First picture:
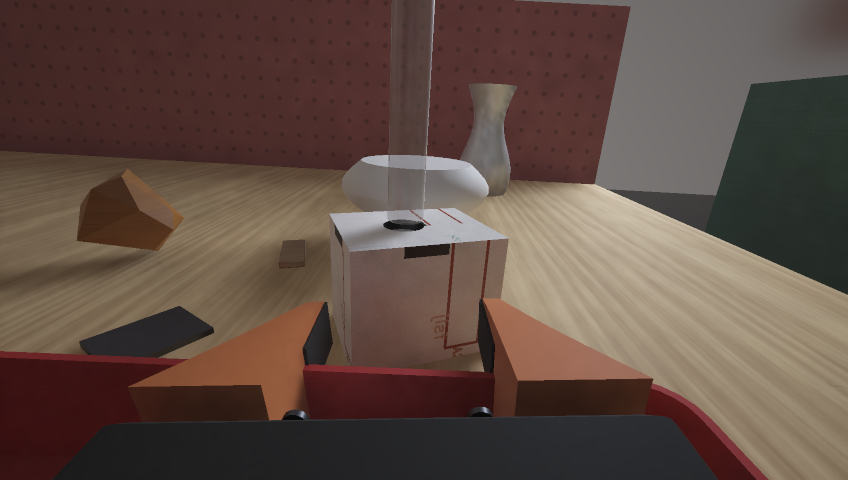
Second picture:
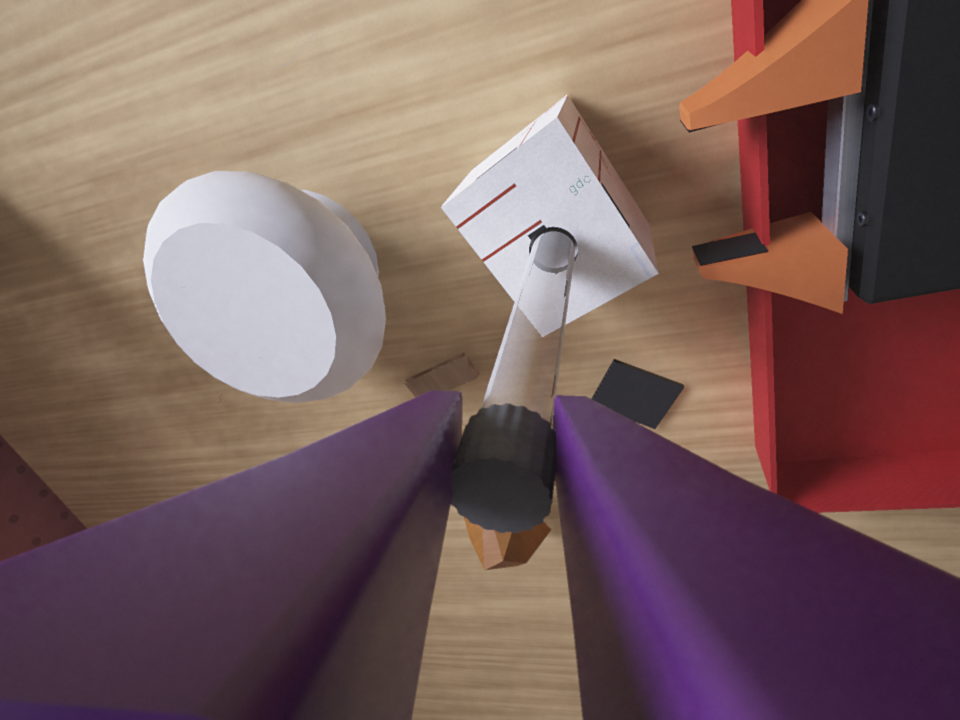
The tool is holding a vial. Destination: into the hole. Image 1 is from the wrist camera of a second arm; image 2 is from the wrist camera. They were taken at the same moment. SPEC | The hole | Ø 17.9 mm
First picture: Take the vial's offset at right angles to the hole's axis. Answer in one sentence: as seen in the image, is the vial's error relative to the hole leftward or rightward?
Its error is rightward.
